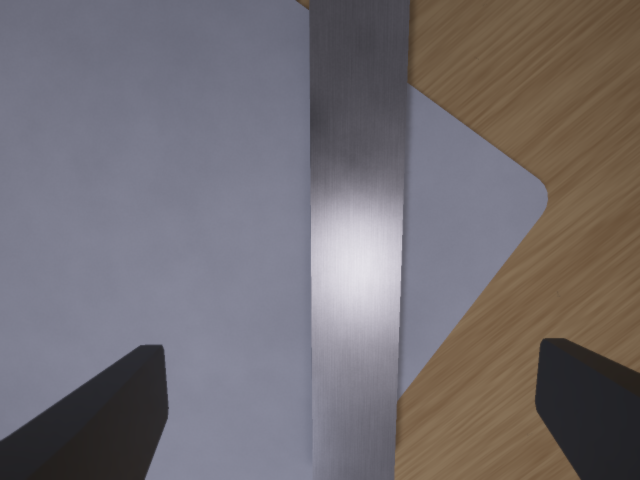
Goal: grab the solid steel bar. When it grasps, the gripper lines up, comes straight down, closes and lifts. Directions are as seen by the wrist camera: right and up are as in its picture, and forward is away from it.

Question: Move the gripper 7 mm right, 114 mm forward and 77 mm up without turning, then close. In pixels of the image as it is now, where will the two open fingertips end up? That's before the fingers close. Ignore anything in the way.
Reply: (258, 136) and (445, 135)

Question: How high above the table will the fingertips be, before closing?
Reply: 10 mm

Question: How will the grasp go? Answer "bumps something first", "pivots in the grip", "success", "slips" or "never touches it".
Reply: pivots in the grip

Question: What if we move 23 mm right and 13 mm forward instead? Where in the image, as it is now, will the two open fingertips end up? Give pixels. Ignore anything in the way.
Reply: (274, 365) and (605, 360)

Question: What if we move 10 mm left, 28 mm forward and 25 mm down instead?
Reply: (161, 442) and (461, 436)

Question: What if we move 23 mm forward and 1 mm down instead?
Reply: (191, 358) and (502, 353)

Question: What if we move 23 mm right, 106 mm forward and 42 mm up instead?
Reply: (294, 214) and (487, 212)
